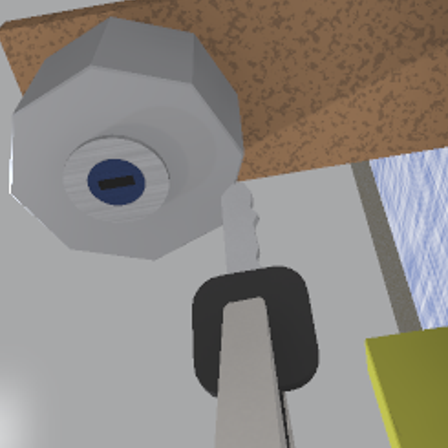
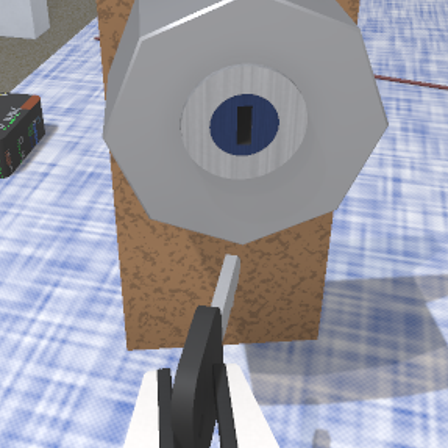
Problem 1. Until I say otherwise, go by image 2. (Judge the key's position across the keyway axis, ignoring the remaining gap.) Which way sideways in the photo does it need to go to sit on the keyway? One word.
right

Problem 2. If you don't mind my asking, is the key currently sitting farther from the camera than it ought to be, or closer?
farther

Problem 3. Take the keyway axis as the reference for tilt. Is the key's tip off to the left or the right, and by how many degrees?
The right, 16.5°

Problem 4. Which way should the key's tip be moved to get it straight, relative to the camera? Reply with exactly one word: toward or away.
toward

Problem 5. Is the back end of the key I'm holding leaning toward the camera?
Yes.
